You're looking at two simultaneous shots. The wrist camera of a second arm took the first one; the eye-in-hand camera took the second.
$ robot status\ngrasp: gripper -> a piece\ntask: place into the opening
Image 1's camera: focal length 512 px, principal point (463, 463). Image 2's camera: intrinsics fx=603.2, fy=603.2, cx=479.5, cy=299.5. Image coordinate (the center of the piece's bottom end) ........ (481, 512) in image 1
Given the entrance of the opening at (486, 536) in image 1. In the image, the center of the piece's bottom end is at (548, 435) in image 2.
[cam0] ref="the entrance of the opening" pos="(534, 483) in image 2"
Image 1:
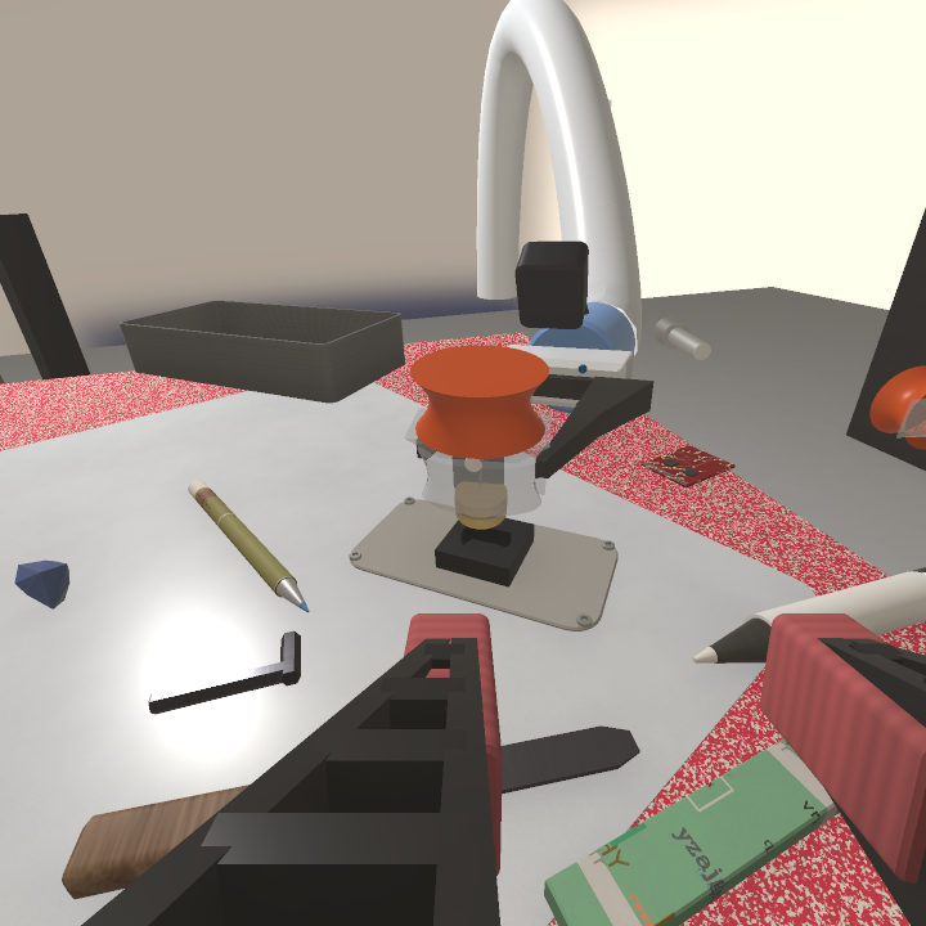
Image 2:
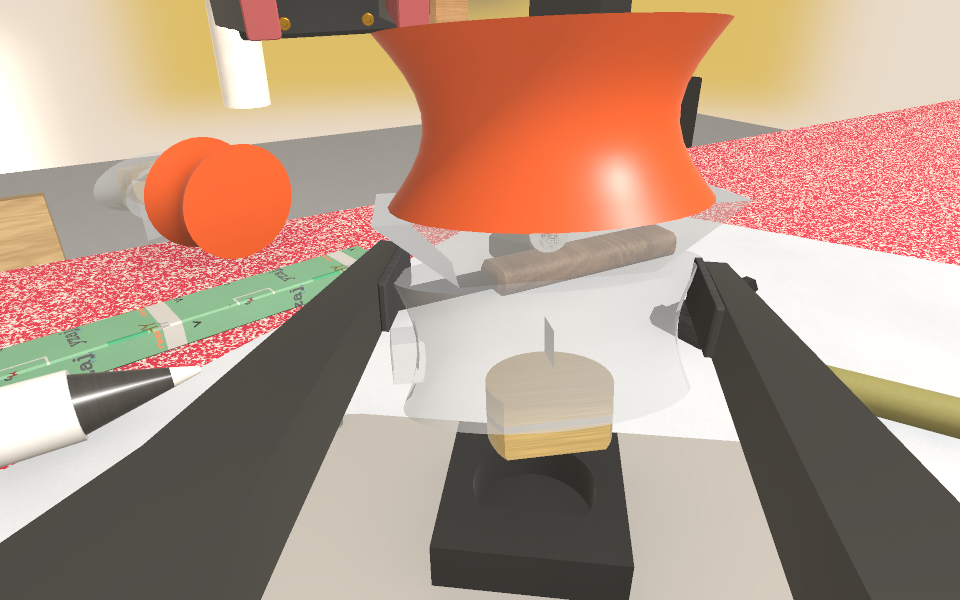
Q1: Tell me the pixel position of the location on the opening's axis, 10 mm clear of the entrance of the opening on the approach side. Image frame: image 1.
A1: (485, 518)
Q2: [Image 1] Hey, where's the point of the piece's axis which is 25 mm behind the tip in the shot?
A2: (480, 466)
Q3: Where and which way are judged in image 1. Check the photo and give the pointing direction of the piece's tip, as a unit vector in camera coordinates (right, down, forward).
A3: [0.03, 0.82, 0.57]
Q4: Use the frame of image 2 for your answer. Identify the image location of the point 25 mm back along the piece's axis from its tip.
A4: (549, 310)
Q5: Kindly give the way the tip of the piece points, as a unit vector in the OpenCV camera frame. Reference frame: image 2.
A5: [0.04, 0.93, 0.36]
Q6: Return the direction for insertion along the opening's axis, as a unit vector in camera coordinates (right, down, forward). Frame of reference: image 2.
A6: [0.00, 0.89, 0.45]
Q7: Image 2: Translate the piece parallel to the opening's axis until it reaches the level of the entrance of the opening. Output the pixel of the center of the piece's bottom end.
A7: (545, 484)
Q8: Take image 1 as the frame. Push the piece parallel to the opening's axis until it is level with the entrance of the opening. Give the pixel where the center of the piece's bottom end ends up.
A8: (481, 535)
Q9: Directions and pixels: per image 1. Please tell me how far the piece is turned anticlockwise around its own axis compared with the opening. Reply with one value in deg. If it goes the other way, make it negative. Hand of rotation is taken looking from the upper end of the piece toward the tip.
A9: +14
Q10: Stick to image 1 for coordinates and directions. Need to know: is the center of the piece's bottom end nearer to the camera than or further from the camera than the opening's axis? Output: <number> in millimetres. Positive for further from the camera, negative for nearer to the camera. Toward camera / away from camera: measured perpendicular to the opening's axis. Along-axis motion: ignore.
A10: +1
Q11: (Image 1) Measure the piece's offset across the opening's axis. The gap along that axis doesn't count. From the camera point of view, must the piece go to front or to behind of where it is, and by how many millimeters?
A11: To front, 1 mm
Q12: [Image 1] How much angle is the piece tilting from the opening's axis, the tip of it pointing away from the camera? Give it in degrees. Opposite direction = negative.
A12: +7
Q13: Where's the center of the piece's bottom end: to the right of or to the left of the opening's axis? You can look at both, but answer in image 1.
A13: left
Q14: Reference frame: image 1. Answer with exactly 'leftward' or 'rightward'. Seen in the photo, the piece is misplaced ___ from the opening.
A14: leftward
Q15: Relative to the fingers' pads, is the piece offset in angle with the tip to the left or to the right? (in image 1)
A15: left
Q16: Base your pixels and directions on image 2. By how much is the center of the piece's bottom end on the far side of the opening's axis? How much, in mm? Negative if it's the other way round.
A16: 0
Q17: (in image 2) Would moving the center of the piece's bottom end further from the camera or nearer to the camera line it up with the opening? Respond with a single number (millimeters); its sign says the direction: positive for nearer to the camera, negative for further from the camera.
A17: 0
